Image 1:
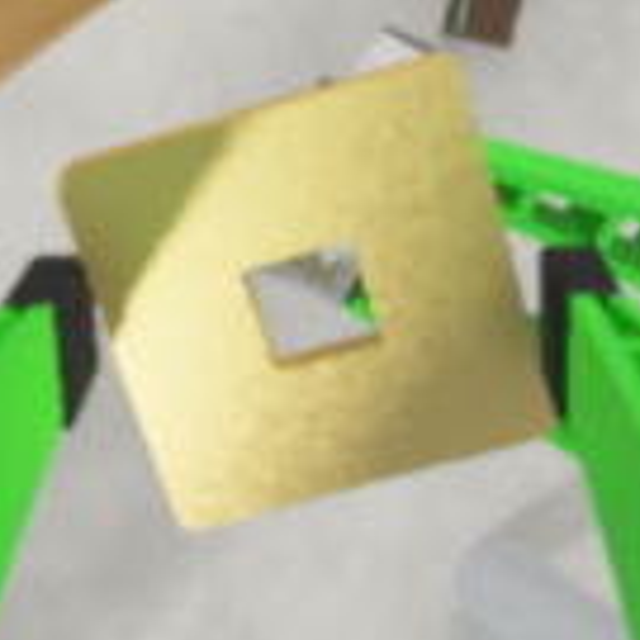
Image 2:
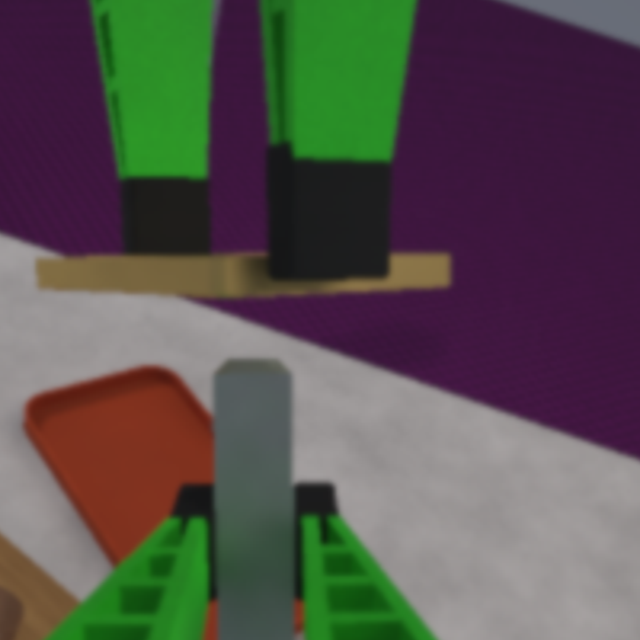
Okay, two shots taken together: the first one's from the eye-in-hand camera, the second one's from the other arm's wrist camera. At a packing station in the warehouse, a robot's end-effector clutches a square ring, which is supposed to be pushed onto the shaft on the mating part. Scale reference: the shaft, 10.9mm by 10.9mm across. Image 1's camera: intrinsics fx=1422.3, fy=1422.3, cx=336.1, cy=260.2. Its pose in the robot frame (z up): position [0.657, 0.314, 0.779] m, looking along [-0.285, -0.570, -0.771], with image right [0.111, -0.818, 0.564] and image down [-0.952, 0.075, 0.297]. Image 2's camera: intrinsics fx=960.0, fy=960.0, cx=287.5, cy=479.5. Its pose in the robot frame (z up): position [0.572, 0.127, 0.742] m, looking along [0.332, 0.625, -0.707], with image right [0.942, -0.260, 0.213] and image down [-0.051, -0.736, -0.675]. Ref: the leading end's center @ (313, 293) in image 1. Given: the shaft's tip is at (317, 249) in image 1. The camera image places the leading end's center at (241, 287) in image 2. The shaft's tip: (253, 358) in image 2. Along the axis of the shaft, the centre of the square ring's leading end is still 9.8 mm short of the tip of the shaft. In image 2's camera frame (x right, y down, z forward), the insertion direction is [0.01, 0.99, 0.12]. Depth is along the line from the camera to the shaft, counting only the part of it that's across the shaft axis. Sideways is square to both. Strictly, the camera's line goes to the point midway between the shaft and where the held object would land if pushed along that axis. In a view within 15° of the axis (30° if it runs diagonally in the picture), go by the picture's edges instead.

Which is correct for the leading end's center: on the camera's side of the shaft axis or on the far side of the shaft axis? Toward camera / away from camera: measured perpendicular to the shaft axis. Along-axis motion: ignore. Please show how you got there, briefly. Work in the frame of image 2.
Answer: Image 2: leading end at (241, 287), shaft at (253, 358)
Image 1: leading end at (313, 293), shaft at (317, 249)
Let g be the gap along the axis, d the offset away from image 2's camera, and s the offset to the right in image 2
s ≈ -1.5 mm
In image 2 it looks 9.8 mm out along the axis: 1.0 g = 9.8
In image 1 it looks 1.7 mm across the axis (right is positive): -1.0 d - 0.02 s = 1.7
Solving: g = 9.8 mm, d = -1.7 mm
Answer: camera's side
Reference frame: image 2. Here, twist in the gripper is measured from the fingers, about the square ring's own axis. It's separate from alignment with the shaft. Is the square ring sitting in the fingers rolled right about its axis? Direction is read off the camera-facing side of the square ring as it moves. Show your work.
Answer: Across its leading end, its midline runs from (113, 293) to (345, 283)
Square in the fingers, that would run from (94, 291) to (369, 284)
So it's rolled about 15° right
Answer: yes
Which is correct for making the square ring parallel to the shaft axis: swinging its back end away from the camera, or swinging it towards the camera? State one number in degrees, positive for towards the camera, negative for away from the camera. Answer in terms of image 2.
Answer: -7
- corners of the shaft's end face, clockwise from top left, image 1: (302, 208), (358, 236), (331, 289), (275, 261)
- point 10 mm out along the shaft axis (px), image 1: (304, 274)
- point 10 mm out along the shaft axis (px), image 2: (252, 287)
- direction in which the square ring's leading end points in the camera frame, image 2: [0.01, 0.97, 0.23]
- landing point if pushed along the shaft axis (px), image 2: (242, 358)
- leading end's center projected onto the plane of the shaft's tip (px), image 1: (324, 267)
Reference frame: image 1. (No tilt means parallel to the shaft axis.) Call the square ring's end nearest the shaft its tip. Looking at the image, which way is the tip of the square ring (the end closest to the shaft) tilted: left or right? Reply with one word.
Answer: left
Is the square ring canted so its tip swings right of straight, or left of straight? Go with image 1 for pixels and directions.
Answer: Left
